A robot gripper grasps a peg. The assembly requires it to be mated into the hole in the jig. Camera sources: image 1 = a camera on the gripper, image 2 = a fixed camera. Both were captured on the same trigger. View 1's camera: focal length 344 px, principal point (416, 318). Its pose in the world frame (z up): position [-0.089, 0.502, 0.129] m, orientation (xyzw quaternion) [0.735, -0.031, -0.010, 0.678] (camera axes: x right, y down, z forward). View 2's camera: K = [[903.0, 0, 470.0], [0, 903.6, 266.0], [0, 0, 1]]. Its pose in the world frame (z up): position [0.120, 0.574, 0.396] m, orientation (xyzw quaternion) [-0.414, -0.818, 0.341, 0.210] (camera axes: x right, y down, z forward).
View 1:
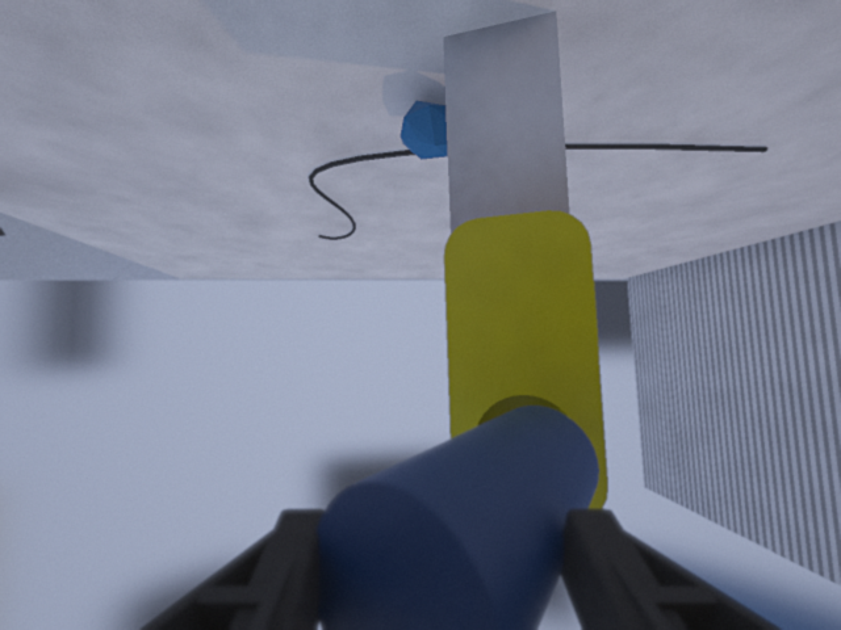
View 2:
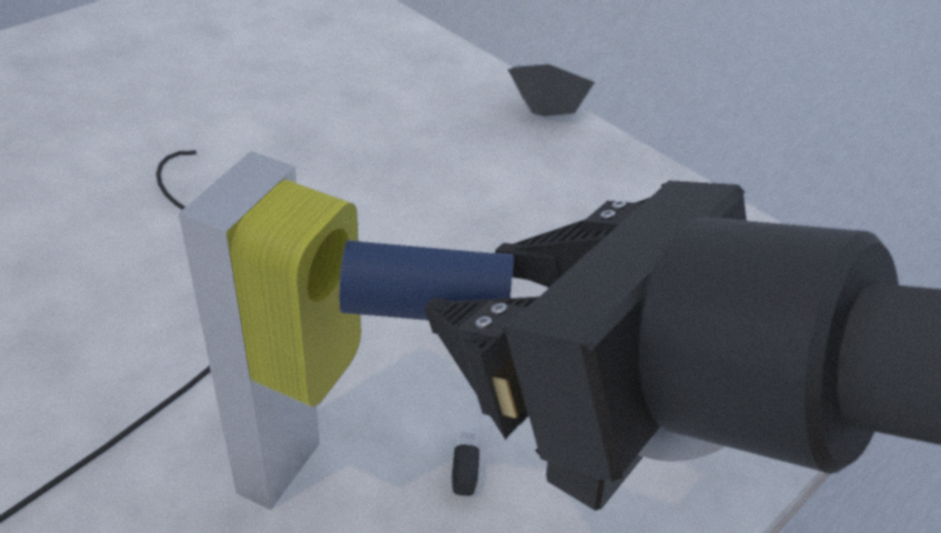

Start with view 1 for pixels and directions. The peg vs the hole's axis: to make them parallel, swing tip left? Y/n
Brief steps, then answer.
Tip at (539, 459)
50 mm back along its center line: (442, 555)
If it were straight, that would be at (591, 593)
The difference has a component of 135.5 px left
At about 7.57 px/mm, that's 135.5 / 7.57 = 17.9 mm
Its rear end leans asin(17.9 / 50) = 21° that way, so its tip points right
So: Yes
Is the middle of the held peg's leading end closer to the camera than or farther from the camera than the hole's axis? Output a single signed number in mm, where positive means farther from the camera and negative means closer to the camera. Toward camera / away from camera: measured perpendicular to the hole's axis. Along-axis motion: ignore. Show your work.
View 1: tip at (539, 459), hole at (526, 447)
View 2: tip at (345, 276), hole at (329, 265)
Let g be the gap along the axis, d the offset away from view 1's camera, and s the offset to the right in view 1
s ≈ 2.5 mm
In view 1 it looks 3.4 mm out along the axis: 0.28 g + 0.96 d - 0.04 s = 3.4
In view 2 it looks 7.1 mm out along the axis: 0.91 g - 0.37 d - 0.18 s = 7.1
Solving: g = 8.7 mm, d = 1.1 mm
So: +1.1
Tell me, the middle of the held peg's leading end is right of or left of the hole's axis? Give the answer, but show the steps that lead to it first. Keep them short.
Tip at (539, 459), hole at (526, 447)
Gap along the axis ≈ 8.8 mm
Pushed straight in, it lands at (536, 449)
Its miss has a component of 8.8 px right
Scale that way ≈ 3.56 px/mm
Offset = 8.8 / 3.56 = 2.5 mm
So: Right
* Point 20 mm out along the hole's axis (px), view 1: (533, 472)
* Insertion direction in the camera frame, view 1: [0.22, 0.07, 0.97]
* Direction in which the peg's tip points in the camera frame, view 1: [0.57, 0.06, 0.82]
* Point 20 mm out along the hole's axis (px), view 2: (375, 283)
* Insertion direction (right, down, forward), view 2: [-0.90, -0.33, 0.27]
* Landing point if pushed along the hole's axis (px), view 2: (325, 268)
